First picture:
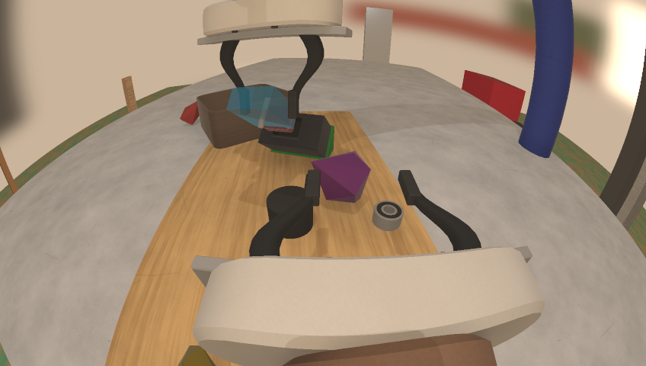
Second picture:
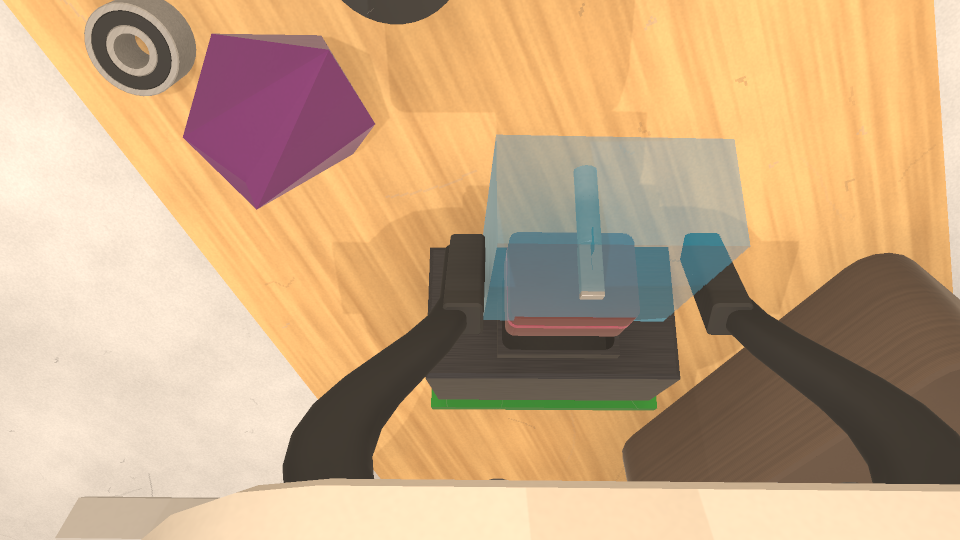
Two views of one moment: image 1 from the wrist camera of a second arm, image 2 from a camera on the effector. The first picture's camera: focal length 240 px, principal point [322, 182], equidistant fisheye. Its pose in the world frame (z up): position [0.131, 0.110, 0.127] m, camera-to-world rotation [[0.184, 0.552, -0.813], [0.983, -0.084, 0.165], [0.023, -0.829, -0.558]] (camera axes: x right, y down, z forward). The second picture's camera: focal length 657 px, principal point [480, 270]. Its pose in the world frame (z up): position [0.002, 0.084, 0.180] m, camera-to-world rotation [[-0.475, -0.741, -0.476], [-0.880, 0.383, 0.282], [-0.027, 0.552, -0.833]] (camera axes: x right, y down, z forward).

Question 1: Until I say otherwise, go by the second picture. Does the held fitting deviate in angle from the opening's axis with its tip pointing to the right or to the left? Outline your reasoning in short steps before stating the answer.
Tip at [561, 297]
50 mm back along its center line: [608, 211]
If it were straight, that would be at [587, 210]
The difference has a component of 20.7 px to the right
At about 6.0 px/mm, that's 20.7 / 6.0 = 3.4 mm
Its tail end leans asin(3.4 / 50) = 4° that way, so its tip points to the left
Final answer: Left
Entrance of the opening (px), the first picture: [287, 126]
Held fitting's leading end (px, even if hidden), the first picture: [282, 122]
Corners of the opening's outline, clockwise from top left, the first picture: [276, 115], [302, 117], [298, 137], [272, 134]
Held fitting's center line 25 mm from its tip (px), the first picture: [269, 113]
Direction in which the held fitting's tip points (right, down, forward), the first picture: [0.28, 0.09, 0.95]
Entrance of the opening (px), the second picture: [557, 310]
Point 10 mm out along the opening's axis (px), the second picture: [560, 299]
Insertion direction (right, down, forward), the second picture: [0.03, 0.33, 0.94]
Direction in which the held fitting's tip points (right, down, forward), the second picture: [-0.04, 0.33, 0.94]
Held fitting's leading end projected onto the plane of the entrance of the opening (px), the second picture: [557, 310]
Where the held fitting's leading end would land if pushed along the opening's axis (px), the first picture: [287, 126]
